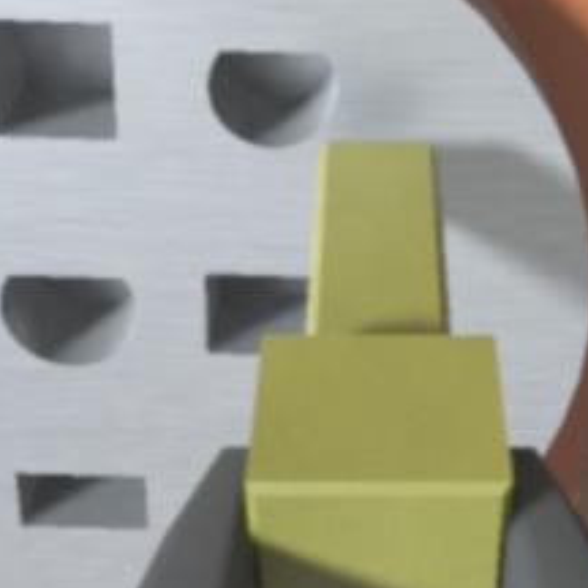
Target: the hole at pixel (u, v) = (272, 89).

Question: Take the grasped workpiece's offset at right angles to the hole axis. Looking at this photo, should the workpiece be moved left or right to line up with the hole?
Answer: It should be moved left.

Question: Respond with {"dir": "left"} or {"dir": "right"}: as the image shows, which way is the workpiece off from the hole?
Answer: {"dir": "right"}

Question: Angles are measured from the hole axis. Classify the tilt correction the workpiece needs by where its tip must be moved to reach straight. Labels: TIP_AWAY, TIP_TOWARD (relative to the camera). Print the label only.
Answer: TIP_AWAY

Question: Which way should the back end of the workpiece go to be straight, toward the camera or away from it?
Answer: Toward the camera, by 9°.

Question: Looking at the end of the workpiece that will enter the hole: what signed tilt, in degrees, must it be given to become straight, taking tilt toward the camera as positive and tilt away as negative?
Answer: -9°

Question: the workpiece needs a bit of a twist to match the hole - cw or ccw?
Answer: cw

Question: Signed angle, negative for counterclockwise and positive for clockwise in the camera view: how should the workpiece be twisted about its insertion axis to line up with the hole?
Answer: 3°

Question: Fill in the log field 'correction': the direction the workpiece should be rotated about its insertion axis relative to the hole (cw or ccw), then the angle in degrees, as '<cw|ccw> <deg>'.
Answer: cw 3

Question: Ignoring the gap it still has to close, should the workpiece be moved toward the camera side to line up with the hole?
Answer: Yes

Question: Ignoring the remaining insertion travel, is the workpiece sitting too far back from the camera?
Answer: Yes.
